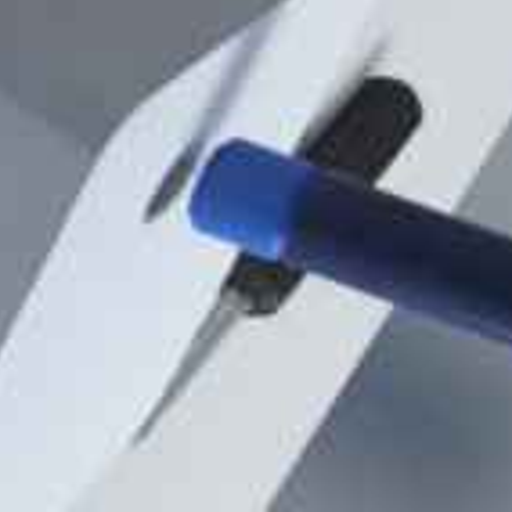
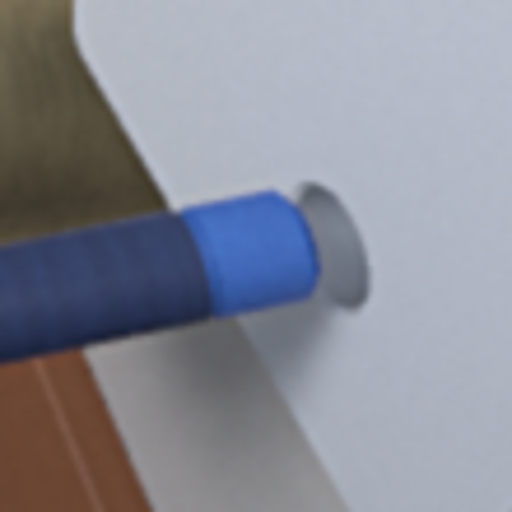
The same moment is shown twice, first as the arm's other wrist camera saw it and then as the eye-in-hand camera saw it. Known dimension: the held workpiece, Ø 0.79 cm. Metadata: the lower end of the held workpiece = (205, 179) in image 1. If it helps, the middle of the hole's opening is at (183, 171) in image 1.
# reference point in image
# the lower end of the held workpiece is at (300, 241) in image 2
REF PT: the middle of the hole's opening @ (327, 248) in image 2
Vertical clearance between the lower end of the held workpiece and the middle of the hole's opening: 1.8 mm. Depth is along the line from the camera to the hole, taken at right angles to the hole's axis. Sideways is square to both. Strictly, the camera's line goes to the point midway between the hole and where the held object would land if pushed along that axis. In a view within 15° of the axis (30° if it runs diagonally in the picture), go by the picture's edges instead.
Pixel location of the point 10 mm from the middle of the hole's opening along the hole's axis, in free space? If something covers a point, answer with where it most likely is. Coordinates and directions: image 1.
(284, 236)
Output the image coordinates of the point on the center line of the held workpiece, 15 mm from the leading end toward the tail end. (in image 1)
(375, 241)
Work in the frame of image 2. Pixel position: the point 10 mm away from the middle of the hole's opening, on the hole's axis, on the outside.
(209, 275)
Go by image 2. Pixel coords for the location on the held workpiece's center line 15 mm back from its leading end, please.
(107, 282)
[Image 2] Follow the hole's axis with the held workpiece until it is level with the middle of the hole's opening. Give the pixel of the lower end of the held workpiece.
(320, 237)
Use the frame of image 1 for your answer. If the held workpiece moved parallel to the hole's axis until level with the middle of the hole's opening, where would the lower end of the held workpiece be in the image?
(188, 167)
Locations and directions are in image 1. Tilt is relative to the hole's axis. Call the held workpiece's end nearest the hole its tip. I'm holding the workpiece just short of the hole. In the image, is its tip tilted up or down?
Down
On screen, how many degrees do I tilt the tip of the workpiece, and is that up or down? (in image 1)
11°, up
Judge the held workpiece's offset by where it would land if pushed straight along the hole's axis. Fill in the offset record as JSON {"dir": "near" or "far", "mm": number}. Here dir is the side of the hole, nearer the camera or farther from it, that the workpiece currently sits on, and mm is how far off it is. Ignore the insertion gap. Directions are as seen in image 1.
{"dir": "far", "mm": 0.8}
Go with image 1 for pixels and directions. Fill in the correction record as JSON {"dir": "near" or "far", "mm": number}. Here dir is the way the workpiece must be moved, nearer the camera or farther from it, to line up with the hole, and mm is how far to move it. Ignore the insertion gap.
{"dir": "near", "mm": 0.8}
